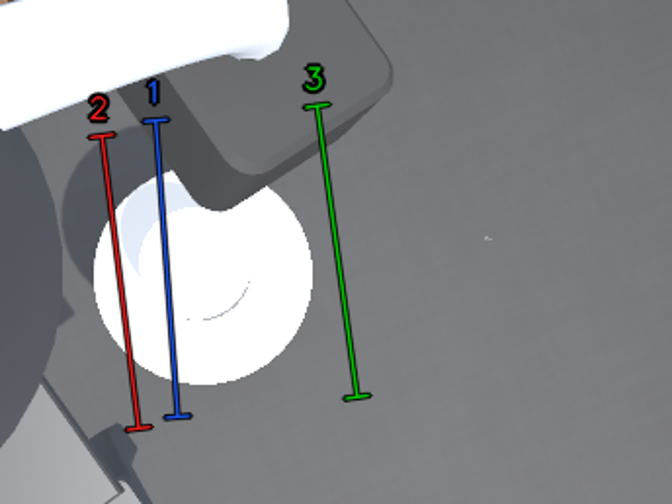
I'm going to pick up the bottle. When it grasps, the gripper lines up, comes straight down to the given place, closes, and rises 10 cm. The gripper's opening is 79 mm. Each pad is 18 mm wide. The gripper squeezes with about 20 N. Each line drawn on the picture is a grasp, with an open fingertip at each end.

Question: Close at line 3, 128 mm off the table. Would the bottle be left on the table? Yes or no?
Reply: Yes
